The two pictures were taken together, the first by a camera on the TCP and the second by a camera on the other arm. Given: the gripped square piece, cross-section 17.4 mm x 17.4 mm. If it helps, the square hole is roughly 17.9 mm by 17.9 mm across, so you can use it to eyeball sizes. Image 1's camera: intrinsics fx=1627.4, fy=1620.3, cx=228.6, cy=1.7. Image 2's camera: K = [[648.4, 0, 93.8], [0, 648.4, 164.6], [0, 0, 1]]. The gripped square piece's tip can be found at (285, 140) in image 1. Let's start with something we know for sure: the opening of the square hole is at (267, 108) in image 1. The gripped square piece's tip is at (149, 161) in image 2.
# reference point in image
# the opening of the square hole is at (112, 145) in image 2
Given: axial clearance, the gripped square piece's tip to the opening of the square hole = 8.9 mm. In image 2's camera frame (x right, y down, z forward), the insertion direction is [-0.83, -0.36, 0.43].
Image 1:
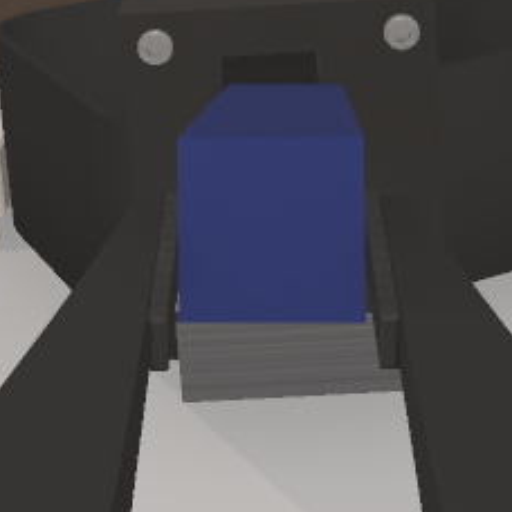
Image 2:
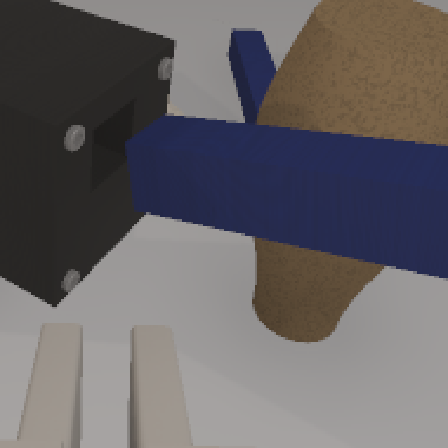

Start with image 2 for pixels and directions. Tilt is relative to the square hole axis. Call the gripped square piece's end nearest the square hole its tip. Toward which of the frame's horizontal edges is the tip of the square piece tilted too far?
Toward the bottom edge
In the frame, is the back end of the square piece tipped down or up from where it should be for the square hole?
up
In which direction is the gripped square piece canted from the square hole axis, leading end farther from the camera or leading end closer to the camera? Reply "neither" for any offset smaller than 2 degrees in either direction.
farther
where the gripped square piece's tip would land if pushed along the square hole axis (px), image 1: (284, 121)
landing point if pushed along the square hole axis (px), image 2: (118, 148)
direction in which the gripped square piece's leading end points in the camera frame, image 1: [0.05, 0.00, 1.00]
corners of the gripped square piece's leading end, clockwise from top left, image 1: (228, 84), (341, 83), (342, 195), (229, 196)
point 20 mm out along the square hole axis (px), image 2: (187, 176)
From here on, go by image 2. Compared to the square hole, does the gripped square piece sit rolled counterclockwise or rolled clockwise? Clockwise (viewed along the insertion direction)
clockwise
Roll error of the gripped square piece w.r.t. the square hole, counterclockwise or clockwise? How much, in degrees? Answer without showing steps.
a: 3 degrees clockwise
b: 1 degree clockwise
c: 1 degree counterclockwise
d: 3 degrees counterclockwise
a
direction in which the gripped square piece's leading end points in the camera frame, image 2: [-0.80, -0.14, 0.58]
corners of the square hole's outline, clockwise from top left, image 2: (93, 130), (135, 97), (129, 158), (90, 193)
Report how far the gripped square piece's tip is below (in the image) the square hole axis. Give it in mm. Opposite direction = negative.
0
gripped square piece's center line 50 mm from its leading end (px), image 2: (370, 197)
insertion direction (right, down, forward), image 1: [0.02, -0.26, 0.96]
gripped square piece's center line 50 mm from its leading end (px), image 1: (280, 173)
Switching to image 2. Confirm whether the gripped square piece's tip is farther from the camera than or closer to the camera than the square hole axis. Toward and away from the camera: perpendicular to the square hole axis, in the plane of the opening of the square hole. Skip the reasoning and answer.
farther
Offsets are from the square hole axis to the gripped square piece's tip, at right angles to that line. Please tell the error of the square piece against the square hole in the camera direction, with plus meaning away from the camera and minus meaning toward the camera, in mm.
+4 mm
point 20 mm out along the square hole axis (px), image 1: (267, 151)
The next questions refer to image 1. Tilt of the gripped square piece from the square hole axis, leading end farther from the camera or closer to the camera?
farther
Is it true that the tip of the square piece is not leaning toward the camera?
Yes
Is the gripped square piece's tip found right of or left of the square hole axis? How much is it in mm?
right, 3 mm
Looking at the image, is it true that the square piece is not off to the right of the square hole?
No
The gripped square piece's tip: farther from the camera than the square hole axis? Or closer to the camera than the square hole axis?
farther
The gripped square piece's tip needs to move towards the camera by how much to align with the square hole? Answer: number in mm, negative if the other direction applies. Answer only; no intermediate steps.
+2
